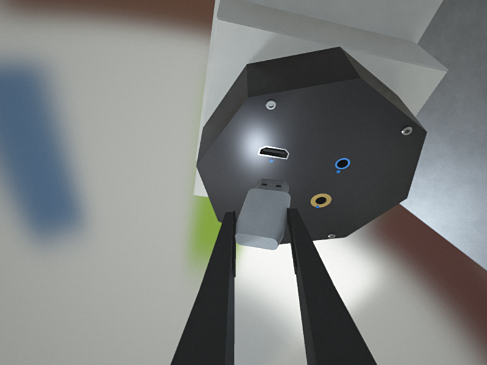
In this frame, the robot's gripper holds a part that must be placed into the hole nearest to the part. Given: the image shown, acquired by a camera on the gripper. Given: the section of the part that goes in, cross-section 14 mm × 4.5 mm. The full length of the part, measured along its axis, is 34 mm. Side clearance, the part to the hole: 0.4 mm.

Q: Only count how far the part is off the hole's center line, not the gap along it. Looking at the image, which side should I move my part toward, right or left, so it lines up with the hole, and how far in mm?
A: Right, 2 mm
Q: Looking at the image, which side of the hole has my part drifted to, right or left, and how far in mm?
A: Left, 2 mm
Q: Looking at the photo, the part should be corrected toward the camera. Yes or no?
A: No
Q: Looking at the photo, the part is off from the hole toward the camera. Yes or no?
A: Yes
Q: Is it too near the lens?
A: Yes
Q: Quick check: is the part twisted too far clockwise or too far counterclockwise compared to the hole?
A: counterclockwise
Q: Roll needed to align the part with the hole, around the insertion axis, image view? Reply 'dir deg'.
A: cw 17
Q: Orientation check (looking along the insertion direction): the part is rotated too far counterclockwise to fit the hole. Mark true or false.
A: True
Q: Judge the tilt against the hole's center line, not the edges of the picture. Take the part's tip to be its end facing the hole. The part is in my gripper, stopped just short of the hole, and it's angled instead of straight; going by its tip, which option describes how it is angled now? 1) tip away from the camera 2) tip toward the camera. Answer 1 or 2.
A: 1
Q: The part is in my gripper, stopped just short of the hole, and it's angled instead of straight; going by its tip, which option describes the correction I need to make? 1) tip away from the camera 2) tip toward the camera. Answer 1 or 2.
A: 2
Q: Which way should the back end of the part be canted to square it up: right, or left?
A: It should be canted right.
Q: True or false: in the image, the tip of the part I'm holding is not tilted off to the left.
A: True
